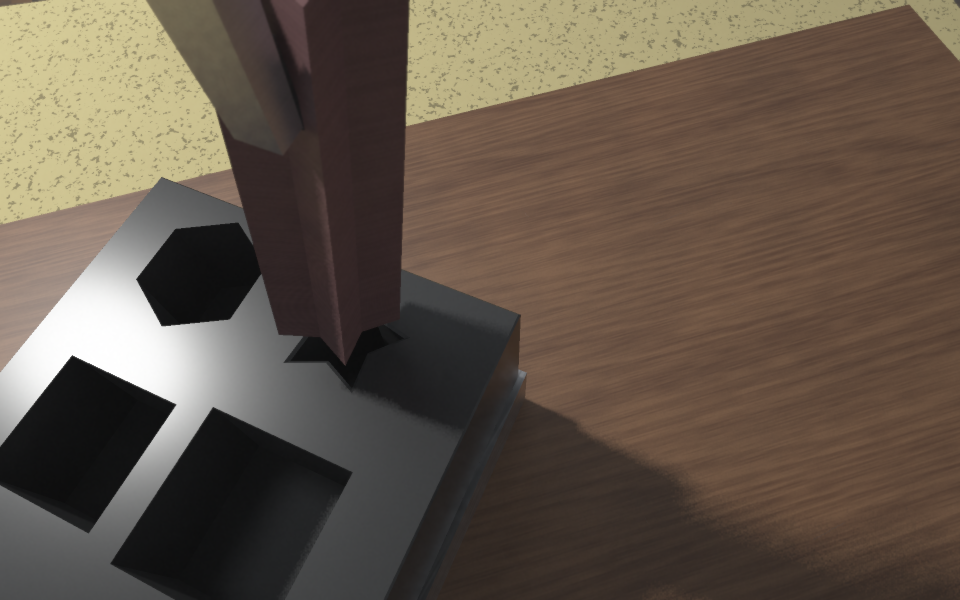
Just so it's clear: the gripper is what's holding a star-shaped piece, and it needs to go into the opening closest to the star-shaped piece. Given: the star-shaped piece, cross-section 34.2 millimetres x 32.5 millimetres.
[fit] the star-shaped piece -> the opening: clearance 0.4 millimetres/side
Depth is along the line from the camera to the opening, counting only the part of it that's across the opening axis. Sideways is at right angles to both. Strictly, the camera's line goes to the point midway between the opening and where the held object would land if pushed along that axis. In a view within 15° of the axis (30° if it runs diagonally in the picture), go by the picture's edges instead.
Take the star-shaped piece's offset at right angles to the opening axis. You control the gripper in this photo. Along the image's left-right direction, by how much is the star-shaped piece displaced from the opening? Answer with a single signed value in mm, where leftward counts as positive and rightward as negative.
-1.1 mm
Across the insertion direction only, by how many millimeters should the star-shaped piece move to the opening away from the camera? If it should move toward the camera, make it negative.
+1.3 mm
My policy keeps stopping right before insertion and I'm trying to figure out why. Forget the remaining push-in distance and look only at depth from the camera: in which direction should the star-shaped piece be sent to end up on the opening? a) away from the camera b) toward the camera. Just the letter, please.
a
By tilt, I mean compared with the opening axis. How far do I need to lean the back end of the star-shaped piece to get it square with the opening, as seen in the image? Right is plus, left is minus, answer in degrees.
-10°
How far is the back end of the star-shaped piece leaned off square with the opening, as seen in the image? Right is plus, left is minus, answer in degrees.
10°
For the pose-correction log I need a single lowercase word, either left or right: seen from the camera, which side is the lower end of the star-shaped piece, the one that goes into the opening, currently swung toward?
left
